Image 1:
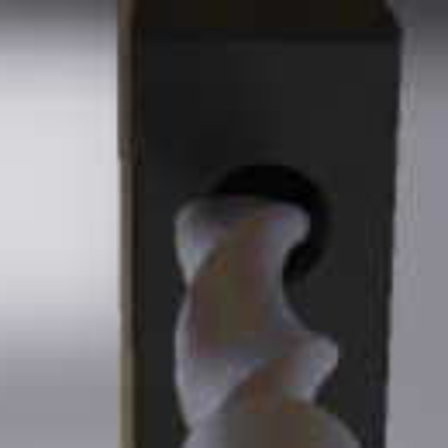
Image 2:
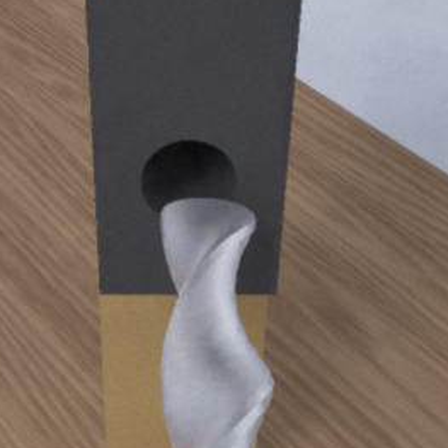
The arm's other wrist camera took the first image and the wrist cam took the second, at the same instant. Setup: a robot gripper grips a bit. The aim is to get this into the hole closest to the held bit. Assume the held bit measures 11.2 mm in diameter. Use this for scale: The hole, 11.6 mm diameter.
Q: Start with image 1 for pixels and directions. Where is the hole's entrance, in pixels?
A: (265, 226)
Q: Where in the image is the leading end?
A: (241, 224)
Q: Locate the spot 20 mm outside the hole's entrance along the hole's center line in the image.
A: (278, 309)
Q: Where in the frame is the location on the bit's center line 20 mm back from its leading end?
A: (251, 310)
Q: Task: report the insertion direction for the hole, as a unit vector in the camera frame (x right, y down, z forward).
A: [0.00, -0.31, 0.95]
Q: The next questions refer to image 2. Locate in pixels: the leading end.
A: (208, 216)
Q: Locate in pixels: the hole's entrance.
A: (188, 183)
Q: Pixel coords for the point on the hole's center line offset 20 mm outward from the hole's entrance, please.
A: (191, 284)
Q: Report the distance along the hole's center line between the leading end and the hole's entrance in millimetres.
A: 4.5 mm
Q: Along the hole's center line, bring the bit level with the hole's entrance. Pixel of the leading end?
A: (207, 195)
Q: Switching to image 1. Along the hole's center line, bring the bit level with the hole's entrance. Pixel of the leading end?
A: (240, 208)
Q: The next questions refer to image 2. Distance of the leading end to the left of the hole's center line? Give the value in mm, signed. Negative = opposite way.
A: -2.2
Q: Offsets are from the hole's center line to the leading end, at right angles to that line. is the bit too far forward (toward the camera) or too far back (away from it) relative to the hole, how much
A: too far back, 1.8 mm
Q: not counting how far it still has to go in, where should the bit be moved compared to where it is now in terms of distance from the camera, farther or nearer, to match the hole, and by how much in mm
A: nearer, 1.8 mm
